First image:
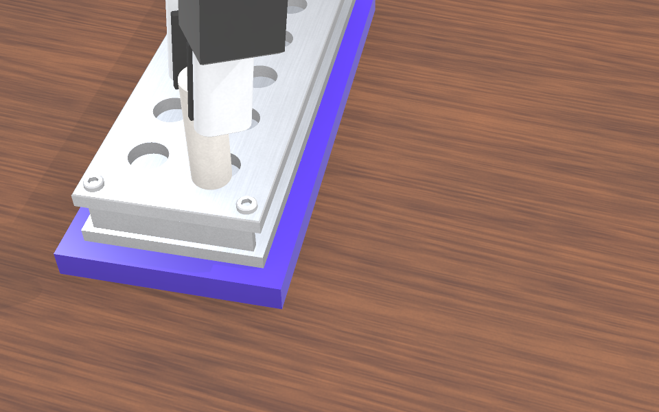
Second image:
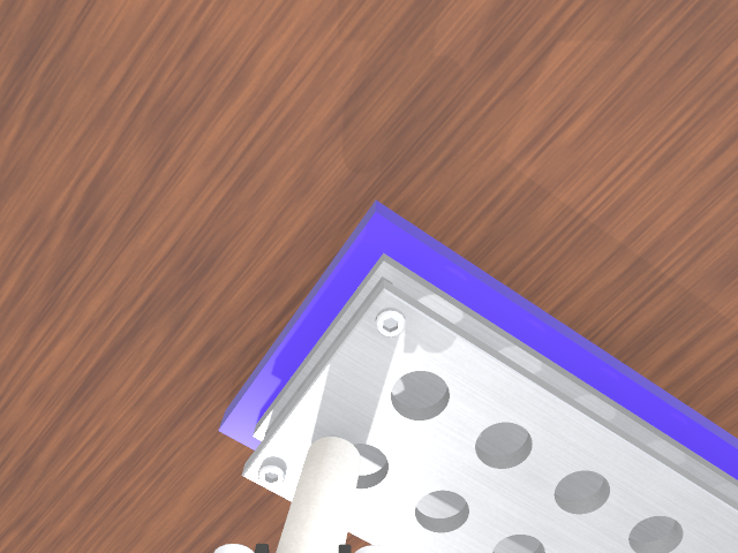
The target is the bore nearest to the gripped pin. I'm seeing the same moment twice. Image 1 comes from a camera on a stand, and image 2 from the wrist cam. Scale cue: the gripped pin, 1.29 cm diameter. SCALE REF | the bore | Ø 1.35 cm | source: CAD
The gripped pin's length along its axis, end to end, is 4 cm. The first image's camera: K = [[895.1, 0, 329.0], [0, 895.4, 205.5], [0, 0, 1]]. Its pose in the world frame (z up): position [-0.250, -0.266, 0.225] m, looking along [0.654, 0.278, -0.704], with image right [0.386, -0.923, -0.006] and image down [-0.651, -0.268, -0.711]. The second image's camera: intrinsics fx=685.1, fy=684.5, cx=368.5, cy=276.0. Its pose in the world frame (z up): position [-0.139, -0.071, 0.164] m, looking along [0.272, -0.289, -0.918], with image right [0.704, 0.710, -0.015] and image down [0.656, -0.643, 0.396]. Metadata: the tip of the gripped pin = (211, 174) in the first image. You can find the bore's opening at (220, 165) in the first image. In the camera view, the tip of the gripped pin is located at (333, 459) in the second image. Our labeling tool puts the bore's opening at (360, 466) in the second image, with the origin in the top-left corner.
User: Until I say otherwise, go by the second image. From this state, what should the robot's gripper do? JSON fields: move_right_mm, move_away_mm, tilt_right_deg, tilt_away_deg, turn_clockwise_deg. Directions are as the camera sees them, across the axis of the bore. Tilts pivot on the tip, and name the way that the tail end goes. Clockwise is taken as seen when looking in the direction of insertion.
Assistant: {"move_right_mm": 6.5, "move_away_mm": 4.0, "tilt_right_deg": 6, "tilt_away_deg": 0, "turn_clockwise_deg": 0}
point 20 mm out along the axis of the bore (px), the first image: (214, 117)
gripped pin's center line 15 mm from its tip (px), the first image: (207, 141)
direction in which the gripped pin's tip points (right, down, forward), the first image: [-0.03, 0.64, 0.77]
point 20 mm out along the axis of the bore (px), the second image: (358, 527)
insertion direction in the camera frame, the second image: [0.01, -0.40, 0.92]
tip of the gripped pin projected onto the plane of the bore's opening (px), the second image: (334, 451)
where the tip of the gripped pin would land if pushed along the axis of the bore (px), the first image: (212, 181)
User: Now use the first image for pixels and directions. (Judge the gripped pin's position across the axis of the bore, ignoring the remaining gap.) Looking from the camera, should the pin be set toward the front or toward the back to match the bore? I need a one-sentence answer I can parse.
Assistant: It should be set toward the back.
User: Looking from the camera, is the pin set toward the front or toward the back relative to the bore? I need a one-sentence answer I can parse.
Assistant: It is set toward the front.
